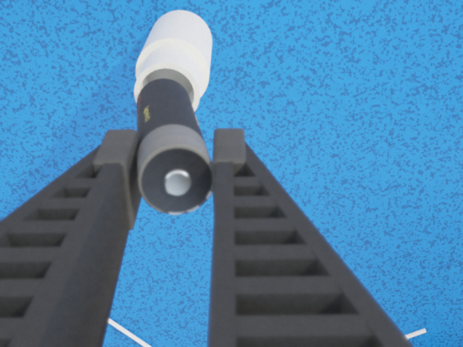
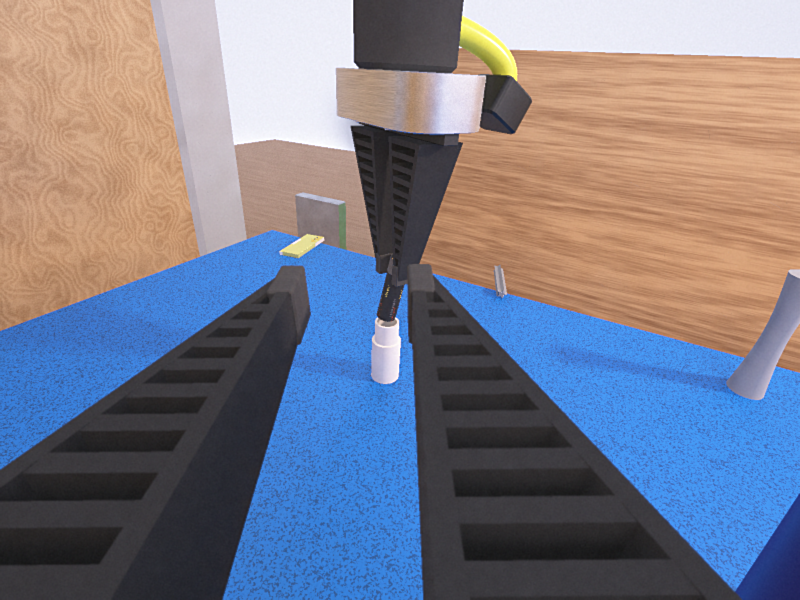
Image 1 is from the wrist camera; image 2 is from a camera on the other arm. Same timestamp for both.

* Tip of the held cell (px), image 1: (163, 104)
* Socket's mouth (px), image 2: (387, 321)
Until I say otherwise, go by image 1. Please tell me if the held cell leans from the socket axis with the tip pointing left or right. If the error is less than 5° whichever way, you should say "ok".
Left
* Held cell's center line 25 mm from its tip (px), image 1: (169, 135)
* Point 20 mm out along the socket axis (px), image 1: (158, 125)
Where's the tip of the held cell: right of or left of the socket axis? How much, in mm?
Left, 0.2 mm
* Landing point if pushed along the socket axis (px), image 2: (385, 321)
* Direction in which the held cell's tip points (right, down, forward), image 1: [-0.16, -0.40, 0.90]
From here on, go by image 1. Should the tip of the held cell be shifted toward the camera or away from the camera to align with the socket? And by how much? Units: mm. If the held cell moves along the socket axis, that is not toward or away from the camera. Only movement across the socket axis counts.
Toward, 1.1 mm
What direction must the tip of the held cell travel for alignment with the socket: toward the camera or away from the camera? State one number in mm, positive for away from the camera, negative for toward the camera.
-1.1
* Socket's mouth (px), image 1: (167, 94)
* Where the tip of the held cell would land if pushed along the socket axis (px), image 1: (165, 97)
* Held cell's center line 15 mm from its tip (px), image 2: (390, 299)
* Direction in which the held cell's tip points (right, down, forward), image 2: [-0.23, 0.81, 0.54]
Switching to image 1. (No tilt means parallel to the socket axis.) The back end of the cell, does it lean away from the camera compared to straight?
No
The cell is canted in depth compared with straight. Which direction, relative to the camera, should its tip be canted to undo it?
Toward the camera
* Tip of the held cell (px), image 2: (385, 316)
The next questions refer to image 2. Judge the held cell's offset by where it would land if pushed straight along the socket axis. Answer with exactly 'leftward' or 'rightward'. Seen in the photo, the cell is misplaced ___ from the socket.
leftward
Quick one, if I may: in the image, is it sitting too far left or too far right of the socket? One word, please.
left
